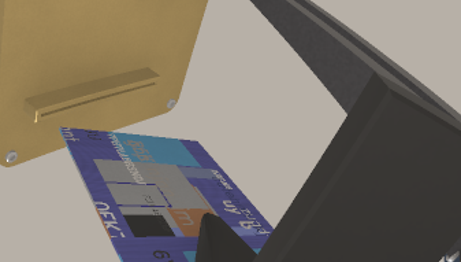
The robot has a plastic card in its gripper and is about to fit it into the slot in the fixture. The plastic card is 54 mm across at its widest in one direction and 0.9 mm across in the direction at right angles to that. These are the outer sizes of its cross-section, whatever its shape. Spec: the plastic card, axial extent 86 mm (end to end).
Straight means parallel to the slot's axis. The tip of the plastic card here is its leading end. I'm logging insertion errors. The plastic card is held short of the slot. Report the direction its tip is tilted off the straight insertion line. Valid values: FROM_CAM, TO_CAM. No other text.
FROM_CAM
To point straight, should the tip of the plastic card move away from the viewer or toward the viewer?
toward
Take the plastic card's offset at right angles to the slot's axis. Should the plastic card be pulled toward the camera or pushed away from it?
pulled
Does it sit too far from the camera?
Yes.
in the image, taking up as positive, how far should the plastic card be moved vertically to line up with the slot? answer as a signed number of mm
+3.9 mm
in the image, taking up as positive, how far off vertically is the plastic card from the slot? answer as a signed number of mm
-3.9 mm
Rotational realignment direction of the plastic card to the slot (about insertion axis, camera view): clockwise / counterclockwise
counterclockwise
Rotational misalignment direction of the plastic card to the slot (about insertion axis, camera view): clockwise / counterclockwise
clockwise
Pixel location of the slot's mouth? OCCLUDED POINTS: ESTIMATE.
(104, 97)
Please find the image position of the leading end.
(132, 134)
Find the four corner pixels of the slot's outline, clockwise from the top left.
(43, 113), (155, 82), (154, 84), (43, 116)
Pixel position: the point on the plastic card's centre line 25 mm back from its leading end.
(159, 173)
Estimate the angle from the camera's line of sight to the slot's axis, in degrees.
51.0
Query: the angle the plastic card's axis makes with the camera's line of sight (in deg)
35.8
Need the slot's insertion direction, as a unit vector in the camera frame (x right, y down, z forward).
[-0.71, -0.60, 0.38]
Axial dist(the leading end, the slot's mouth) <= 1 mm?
no
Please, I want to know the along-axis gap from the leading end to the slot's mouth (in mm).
18.6
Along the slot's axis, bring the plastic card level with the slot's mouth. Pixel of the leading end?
(100, 108)
